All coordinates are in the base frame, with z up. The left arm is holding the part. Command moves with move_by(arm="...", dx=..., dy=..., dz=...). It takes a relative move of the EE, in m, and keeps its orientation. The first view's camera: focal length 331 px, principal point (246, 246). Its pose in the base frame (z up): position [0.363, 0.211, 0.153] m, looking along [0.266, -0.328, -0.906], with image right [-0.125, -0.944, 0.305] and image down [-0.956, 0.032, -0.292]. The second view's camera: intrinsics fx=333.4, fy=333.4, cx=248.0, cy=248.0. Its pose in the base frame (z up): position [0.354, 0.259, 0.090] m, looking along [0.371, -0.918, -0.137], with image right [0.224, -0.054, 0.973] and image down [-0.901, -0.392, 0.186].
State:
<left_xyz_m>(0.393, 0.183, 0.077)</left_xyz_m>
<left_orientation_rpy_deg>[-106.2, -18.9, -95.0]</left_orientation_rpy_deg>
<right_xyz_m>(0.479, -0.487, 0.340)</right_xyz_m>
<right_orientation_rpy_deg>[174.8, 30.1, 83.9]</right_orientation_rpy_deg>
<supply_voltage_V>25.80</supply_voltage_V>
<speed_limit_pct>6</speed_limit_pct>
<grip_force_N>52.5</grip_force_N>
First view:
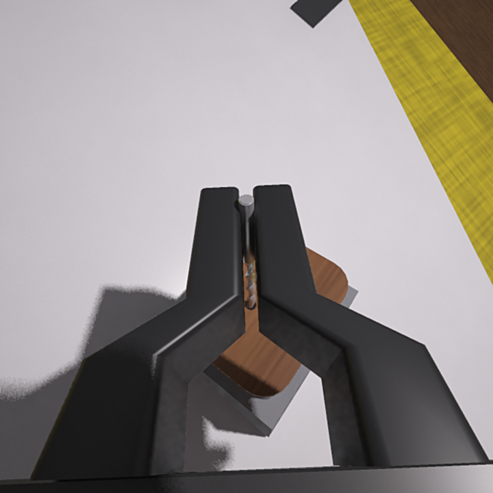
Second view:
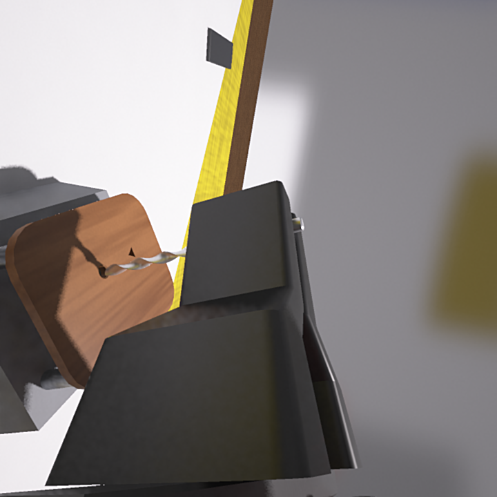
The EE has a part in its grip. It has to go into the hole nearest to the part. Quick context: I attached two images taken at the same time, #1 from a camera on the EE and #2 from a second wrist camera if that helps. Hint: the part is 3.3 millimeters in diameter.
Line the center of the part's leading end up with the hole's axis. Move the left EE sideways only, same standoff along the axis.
move_by(arm="left", dx=0.000, dy=0.000, dz=0.000)
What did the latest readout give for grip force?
52.5 N
